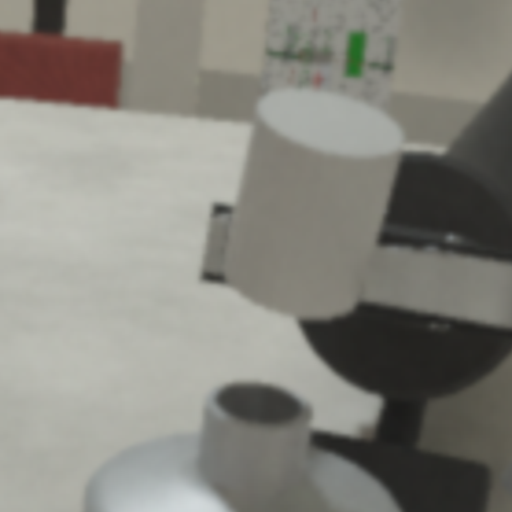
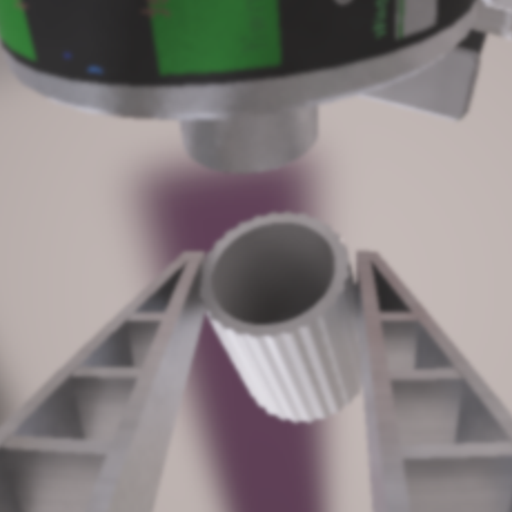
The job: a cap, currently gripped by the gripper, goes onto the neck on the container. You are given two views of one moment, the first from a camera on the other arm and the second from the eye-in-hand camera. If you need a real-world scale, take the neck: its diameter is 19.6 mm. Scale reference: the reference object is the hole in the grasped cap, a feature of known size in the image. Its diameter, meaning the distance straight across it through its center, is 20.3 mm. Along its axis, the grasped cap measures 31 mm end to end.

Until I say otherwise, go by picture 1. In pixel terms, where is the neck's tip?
(259, 403)
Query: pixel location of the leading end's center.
(291, 278)
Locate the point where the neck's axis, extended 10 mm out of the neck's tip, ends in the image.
(265, 351)
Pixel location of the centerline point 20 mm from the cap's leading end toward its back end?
(316, 178)
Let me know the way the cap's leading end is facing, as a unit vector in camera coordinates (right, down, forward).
[-0.16, 0.82, 0.55]
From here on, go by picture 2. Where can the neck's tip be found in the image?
(250, 135)
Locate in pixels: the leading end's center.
(272, 270)
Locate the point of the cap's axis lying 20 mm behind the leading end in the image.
(297, 335)
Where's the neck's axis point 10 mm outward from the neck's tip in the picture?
(256, 190)
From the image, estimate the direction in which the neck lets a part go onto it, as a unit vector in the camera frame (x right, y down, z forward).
[-0.03, -0.71, -0.71]
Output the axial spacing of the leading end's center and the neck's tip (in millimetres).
23
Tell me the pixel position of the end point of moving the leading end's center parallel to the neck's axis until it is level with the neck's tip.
(260, 152)
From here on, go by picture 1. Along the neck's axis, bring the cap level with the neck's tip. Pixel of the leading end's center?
(275, 395)
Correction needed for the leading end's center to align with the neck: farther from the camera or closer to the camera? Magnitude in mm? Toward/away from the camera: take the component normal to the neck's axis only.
4 mm closer
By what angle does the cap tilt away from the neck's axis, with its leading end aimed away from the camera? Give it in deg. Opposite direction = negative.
11
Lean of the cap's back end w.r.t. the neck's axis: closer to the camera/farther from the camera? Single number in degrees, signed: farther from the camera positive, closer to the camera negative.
-11
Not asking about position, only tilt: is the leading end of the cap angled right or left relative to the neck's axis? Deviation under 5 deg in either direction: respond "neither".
Left
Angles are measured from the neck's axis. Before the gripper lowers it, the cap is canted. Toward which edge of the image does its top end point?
Right
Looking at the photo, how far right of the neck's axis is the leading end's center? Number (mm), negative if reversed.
3
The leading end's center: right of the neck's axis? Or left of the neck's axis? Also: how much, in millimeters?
3 mm right
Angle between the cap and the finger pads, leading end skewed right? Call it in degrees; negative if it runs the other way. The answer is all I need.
-10
